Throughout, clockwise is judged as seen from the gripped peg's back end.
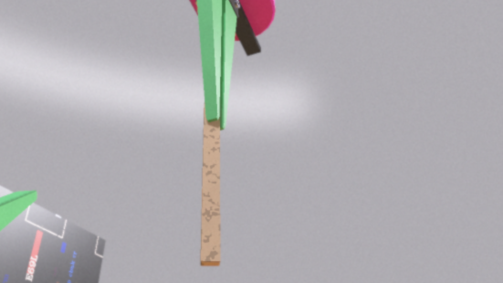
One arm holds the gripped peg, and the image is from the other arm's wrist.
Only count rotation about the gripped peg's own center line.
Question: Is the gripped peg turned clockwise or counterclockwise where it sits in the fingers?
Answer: Counterclockwise

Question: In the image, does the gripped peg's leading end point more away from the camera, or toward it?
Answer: Toward
